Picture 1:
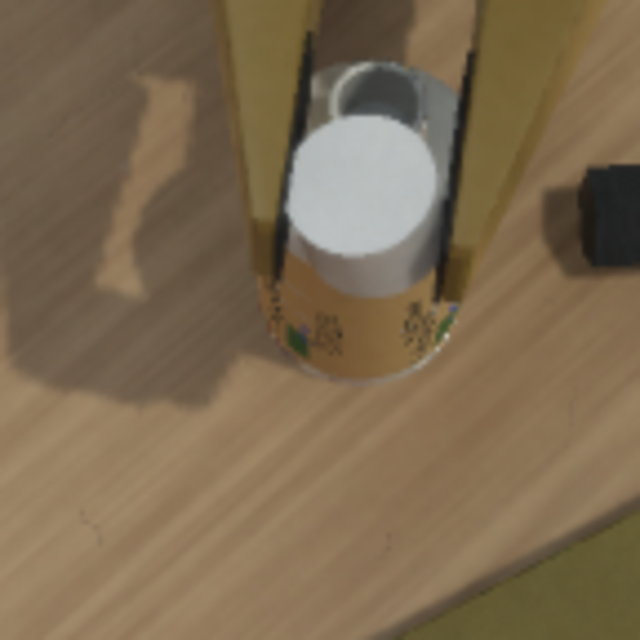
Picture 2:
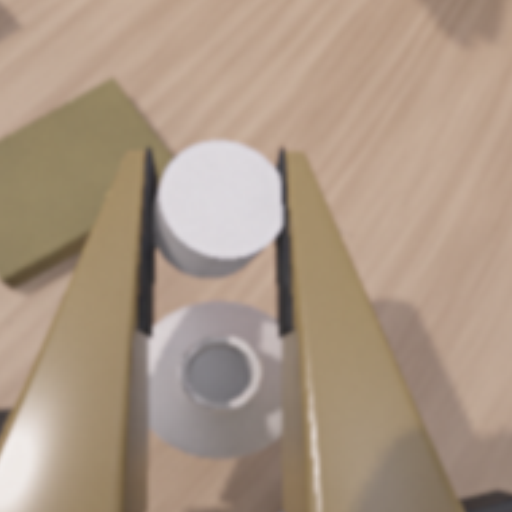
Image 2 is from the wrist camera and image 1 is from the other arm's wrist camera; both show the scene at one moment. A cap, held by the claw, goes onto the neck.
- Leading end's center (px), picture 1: [376, 230]
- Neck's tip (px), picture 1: [378, 104]
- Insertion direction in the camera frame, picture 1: [0.04, 0.32, 0.95]
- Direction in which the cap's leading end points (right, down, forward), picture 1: [0.22, 0.33, 0.92]
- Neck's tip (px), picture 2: [220, 372]
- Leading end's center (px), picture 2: [207, 226]
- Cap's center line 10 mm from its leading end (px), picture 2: [218, 207]
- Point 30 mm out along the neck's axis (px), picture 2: [222, 356]
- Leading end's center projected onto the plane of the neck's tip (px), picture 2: [207, 246]
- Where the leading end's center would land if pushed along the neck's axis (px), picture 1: [371, 266]
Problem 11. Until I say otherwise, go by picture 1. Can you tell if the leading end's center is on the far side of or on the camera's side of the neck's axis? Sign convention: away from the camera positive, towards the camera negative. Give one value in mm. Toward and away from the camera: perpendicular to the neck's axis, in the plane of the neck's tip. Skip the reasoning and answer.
-24
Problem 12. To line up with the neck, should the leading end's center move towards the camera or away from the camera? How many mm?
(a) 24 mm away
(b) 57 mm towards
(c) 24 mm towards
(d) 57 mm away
a
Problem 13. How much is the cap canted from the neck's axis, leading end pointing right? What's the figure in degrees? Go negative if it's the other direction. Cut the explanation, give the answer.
11
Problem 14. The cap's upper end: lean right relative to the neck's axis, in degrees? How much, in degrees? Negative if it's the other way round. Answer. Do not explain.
-11
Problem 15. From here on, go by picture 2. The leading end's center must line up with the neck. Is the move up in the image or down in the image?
Down
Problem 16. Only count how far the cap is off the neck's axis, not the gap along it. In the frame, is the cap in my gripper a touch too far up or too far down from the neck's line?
up
